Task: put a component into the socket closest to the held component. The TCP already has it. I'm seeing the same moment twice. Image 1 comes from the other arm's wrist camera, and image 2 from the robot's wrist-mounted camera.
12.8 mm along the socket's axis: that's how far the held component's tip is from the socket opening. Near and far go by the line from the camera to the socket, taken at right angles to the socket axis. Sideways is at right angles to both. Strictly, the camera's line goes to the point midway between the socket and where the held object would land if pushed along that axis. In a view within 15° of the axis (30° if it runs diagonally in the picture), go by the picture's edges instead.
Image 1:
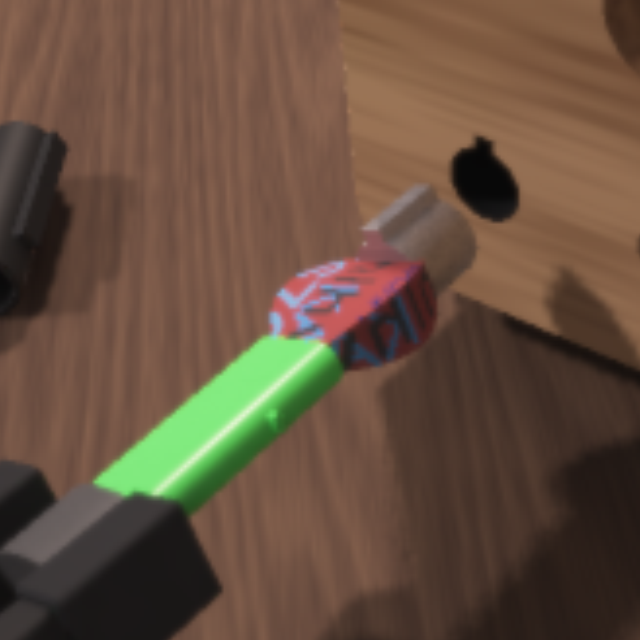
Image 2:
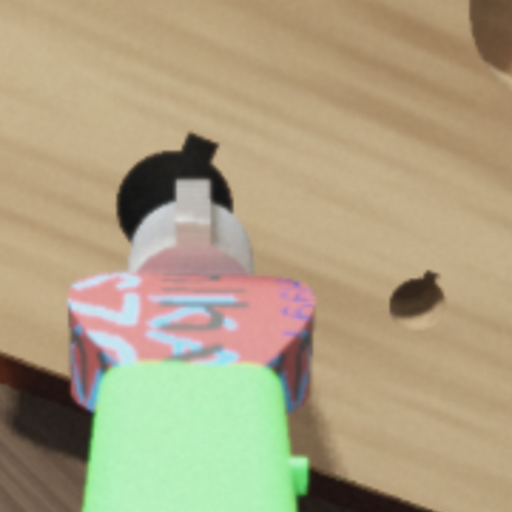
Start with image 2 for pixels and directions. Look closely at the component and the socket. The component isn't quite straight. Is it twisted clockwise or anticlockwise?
anticlockwise
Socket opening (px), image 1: (484, 185)
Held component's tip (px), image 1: (443, 233)
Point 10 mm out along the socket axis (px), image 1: (444, 219)
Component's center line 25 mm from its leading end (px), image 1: (332, 331)
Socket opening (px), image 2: (174, 207)
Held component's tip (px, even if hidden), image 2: (191, 257)
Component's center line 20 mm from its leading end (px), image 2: (191, 340)
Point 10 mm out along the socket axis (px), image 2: (173, 241)
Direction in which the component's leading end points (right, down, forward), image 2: [-0.03, -0.50, 0.87]
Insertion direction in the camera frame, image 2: [-0.03, -0.50, 0.87]
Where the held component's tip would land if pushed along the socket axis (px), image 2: (192, 213)
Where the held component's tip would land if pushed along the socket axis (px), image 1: (495, 188)
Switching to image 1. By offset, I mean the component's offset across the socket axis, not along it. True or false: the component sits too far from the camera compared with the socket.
False
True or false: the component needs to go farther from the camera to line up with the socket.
True
